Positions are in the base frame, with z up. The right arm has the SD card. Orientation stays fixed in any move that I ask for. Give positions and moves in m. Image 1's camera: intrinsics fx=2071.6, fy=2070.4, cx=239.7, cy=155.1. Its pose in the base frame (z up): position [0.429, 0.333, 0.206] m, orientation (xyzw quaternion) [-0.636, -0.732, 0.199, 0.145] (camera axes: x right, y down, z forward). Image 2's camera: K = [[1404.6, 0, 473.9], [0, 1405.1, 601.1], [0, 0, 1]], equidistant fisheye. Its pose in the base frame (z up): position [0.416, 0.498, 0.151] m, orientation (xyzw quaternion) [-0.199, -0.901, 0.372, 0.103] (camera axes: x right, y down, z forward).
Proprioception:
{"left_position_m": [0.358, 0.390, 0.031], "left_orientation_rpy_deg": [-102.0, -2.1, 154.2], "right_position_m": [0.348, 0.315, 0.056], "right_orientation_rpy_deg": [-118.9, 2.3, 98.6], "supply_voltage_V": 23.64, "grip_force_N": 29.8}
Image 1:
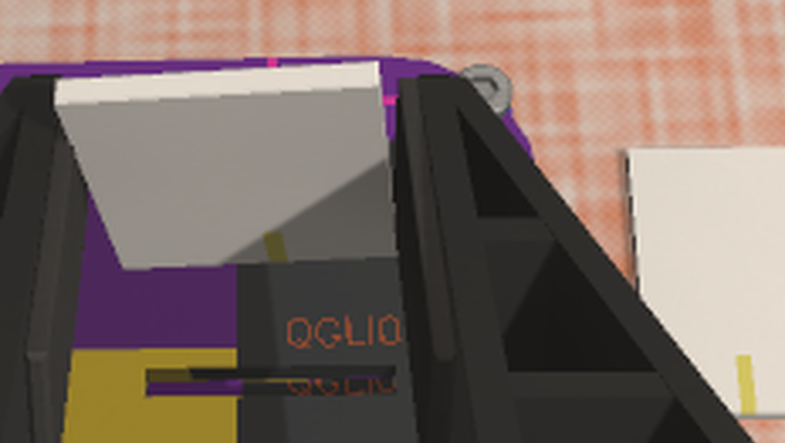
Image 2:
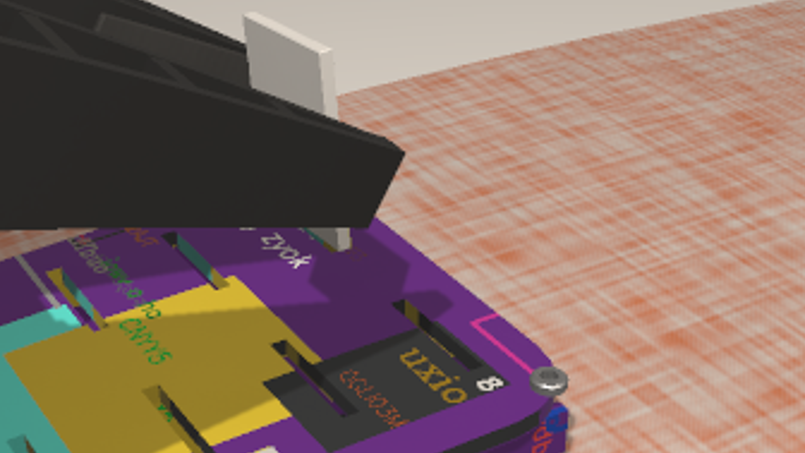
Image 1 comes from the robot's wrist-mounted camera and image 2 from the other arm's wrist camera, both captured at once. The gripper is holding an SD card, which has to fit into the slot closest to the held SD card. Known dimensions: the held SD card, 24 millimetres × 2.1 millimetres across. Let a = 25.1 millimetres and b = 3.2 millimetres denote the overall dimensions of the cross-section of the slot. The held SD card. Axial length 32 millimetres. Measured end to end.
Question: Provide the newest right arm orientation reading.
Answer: [-118.9, 2.3, 98.6]
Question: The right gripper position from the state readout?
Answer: [0.348, 0.315, 0.056]
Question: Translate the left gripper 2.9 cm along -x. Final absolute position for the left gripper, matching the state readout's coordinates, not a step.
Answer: [0.329, 0.390, 0.031]
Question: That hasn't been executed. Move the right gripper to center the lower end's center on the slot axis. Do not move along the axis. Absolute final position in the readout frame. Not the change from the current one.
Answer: [0.348, 0.315, 0.056]
